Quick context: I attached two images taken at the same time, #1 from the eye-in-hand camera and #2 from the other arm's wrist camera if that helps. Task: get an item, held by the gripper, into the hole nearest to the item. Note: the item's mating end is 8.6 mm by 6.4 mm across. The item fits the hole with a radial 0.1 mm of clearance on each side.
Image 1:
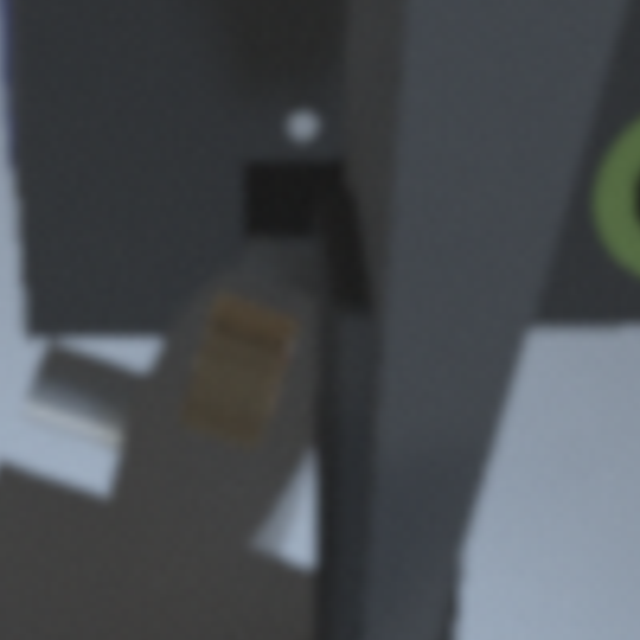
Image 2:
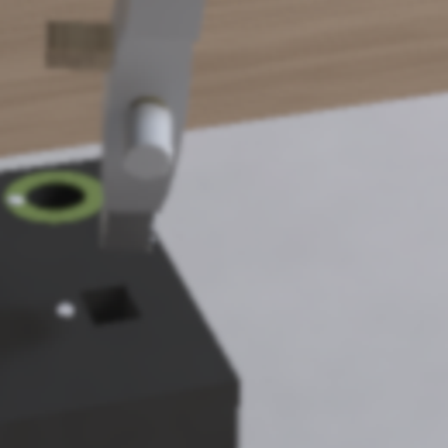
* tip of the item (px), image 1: (297, 288)
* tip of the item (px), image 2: (126, 227)
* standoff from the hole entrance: 12 mm

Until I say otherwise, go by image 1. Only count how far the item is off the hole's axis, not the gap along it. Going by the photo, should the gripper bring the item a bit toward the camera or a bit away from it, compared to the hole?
A bit toward the camera, 1 mm.

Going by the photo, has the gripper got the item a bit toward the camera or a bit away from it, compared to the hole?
A bit away from the camera, 1 mm.
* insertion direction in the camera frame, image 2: [-0.04, 0.96, 0.29]
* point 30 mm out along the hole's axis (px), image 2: (112, 103)
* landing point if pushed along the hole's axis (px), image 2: (124, 308)

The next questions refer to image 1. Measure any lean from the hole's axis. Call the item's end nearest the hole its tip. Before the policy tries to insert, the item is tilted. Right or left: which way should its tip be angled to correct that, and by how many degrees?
Left, 17 degrees

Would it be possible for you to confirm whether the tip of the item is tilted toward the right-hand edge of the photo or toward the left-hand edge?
It is tilted toward the right-hand edge.

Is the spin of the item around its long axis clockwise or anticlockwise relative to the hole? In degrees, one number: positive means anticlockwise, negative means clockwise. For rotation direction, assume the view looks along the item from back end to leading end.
-14

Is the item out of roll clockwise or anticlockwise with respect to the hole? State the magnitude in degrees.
14° clockwise

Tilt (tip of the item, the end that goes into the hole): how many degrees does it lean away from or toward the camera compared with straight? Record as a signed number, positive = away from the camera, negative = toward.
5°

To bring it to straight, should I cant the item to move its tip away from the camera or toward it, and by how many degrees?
Tip toward the camera, 5°
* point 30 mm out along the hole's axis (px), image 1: (343, 375)
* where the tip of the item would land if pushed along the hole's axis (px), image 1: (281, 221)

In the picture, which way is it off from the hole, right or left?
left

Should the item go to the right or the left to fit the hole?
It should go to the right.
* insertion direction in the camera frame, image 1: [-0.07, -0.62, 0.78]
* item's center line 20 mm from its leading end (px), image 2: (140, 117)
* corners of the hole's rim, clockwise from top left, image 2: (77, 291), (125, 284), (142, 318), (94, 326)
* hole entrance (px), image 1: (299, 200)
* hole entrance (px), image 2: (109, 304)

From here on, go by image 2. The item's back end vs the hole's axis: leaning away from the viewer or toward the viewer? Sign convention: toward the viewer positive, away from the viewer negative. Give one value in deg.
17

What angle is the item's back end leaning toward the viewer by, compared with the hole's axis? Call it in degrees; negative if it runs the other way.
17

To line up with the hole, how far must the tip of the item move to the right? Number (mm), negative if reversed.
-2

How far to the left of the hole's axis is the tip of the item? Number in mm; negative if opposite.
-2
